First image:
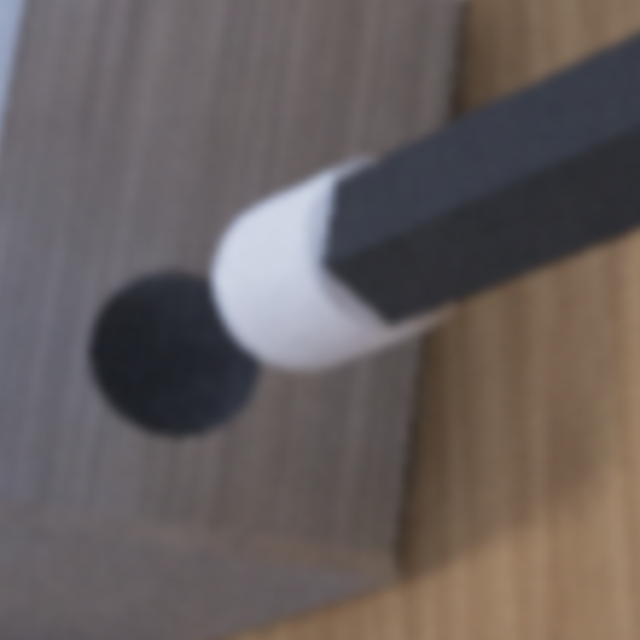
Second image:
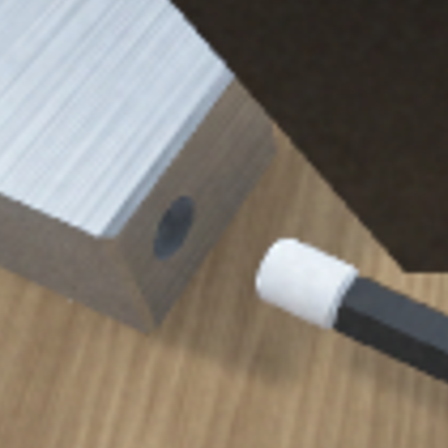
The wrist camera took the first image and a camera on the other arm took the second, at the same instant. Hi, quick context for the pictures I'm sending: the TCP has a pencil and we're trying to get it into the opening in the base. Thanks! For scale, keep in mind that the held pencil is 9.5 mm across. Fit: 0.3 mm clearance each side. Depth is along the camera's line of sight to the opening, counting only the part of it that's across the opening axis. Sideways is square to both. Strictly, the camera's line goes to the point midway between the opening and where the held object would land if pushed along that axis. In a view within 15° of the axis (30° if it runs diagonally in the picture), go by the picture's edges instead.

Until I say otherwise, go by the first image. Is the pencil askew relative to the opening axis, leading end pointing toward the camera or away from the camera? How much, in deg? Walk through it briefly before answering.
If it were straight, the pencil would be seen about 26° from end-on
It's seen about 28° from end-on
Its tail end leans 28 - 26 = 2° away from the camera, so its leading end points toward the camera
=> Toward, 2 degrees
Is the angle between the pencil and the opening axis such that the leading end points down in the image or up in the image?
Up
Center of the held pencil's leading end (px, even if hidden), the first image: (293, 288)
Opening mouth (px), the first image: (177, 354)
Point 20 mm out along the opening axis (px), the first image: (318, 280)
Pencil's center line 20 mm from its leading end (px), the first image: (473, 209)
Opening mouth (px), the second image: (174, 227)
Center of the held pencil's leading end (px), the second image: (269, 265)
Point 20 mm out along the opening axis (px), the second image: (297, 281)
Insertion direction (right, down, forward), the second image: [-0.91, -0.38, 0.18]
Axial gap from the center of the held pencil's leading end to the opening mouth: 15.1 mm
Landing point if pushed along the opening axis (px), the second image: (178, 225)
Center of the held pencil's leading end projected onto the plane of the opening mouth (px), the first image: (188, 343)
